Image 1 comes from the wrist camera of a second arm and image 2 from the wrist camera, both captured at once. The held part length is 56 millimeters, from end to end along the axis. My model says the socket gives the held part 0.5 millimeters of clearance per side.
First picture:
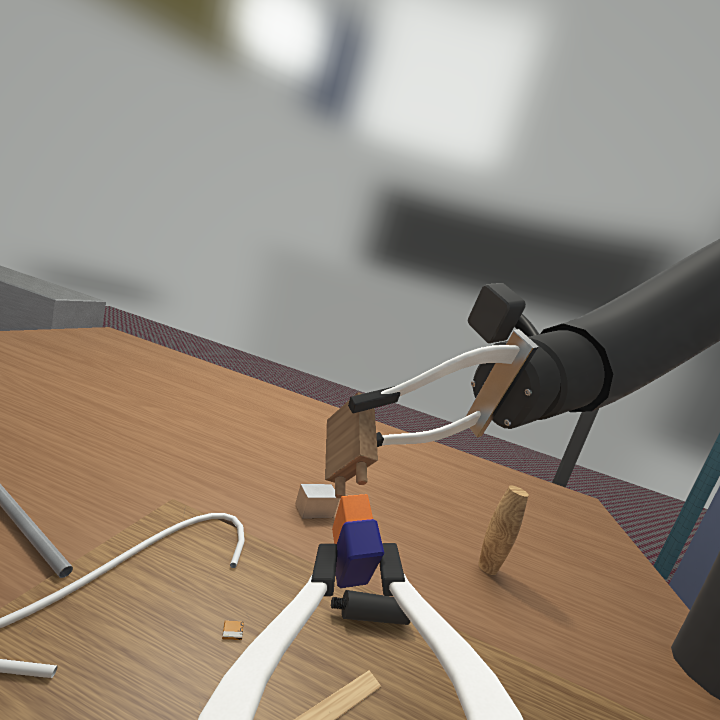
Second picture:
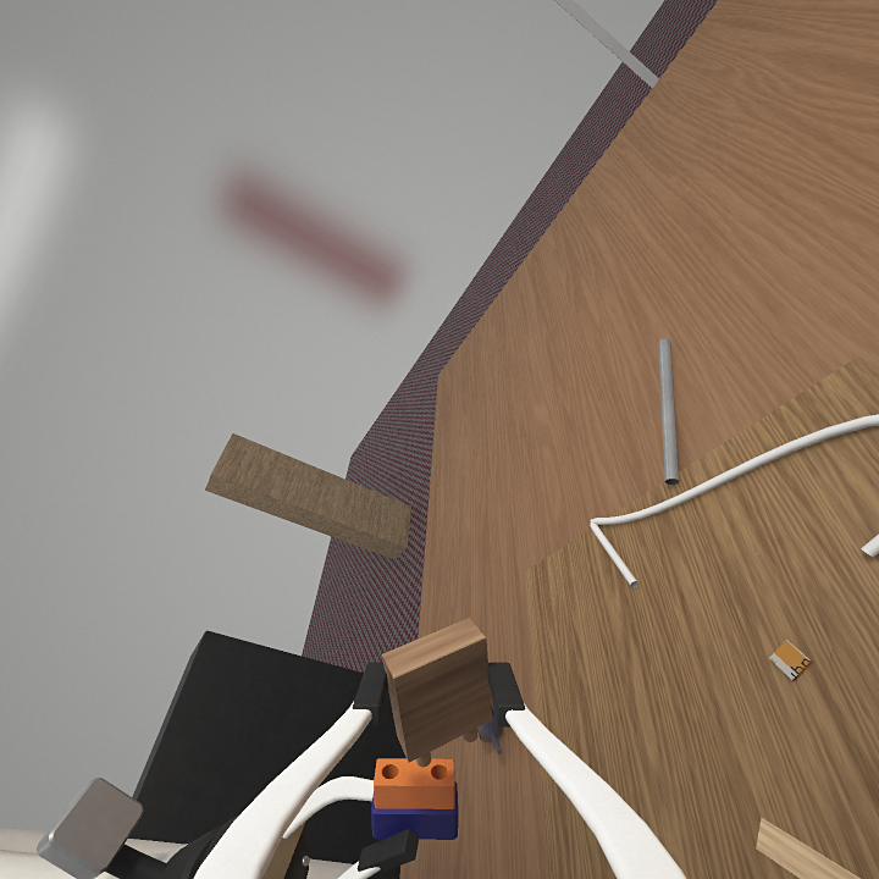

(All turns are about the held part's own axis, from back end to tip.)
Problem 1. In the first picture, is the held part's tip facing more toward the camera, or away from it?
toward
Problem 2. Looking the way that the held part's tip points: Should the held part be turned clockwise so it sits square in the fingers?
yes
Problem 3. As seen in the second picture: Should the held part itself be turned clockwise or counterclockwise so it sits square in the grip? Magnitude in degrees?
clockwise, 25°
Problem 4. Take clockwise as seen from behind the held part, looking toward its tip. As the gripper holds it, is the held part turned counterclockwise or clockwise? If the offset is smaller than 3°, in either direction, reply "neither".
counterclockwise
